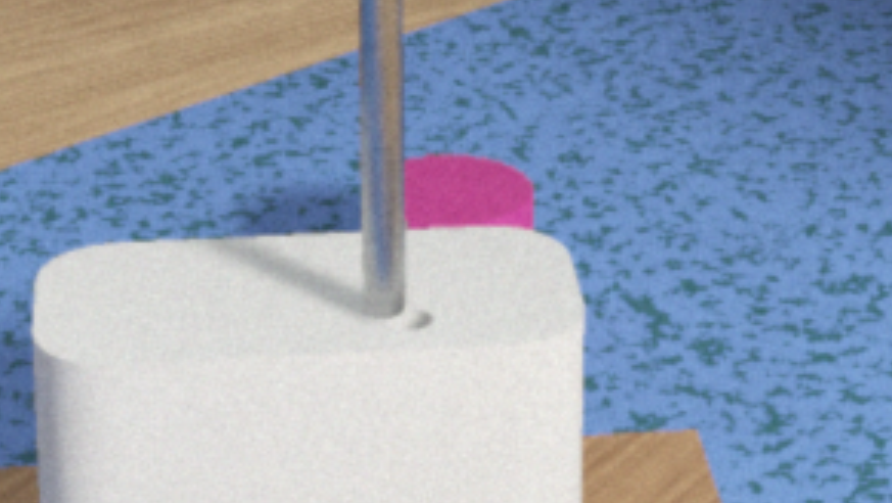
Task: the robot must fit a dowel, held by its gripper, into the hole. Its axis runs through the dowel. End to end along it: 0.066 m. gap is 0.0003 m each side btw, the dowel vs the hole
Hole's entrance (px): [409, 319]
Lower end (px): [384, 305]
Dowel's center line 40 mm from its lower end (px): [381, 45]
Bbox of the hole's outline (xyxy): [386, 308, 433, 330]
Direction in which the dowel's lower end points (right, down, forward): [-0.04, 0.87, 0.49]
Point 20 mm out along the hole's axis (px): [409, 176]
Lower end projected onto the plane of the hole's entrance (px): [384, 316]
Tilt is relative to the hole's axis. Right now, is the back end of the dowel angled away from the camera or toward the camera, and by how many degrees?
Toward the camera, 11.4 degrees
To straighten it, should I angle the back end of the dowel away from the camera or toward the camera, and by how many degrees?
Away from the camera, 11.4 degrees
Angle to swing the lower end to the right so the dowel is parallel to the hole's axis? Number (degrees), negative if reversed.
-0.3
